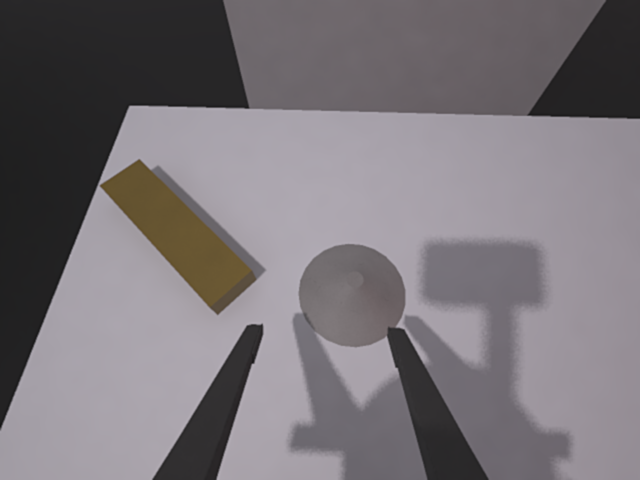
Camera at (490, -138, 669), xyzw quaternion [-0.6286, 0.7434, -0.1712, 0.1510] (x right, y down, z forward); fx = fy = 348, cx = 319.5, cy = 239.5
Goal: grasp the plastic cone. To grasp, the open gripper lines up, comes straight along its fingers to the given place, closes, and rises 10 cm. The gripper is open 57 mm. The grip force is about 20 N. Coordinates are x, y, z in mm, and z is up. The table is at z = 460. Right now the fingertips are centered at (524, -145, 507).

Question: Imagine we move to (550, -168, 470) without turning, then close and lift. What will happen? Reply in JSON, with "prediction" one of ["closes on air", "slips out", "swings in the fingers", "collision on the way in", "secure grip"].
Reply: {"prediction": "slips out"}
